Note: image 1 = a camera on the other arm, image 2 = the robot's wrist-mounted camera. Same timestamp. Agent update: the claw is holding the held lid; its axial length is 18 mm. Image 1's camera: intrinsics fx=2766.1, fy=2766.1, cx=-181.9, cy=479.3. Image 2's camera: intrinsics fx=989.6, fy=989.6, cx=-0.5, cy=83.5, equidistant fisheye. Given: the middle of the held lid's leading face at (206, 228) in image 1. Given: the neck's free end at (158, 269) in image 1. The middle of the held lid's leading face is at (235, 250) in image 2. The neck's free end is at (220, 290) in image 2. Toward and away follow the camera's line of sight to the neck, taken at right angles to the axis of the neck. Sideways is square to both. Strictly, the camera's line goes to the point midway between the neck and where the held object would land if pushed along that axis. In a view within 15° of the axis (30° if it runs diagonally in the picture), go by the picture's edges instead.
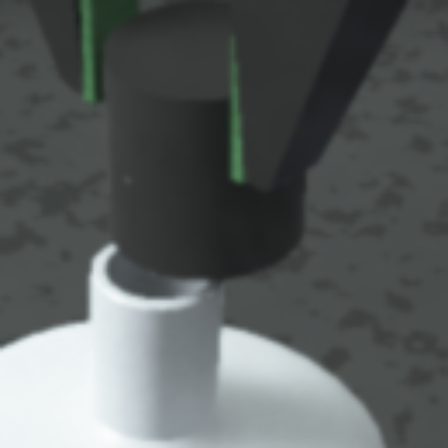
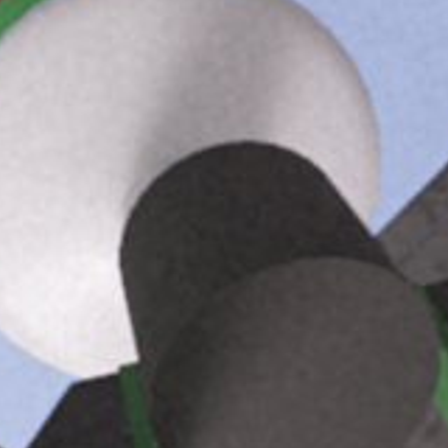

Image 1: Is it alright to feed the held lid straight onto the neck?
No. Swing the held lid's back end 3° to the right, pivoting on its leading end. Move the held lid 4 mm to the left and 2 mm toward the viewer. Then push it straight on.
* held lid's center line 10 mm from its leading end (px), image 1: (205, 130)
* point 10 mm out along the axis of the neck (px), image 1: (162, 172)
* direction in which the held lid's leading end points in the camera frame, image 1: [0.09, 0.79, 0.61]
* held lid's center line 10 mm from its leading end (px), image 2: (267, 321)
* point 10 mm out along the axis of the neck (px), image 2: (253, 355)
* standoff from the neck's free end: 3 mm
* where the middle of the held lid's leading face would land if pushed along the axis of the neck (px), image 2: (225, 234)
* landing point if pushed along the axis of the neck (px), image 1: (205, 256)

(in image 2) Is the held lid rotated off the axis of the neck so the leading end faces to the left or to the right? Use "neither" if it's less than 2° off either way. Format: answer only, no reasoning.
right

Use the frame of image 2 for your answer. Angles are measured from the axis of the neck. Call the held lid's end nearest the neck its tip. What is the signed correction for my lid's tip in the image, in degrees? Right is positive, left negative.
-3°

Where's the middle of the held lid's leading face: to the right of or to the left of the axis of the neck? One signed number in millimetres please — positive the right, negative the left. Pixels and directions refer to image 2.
2
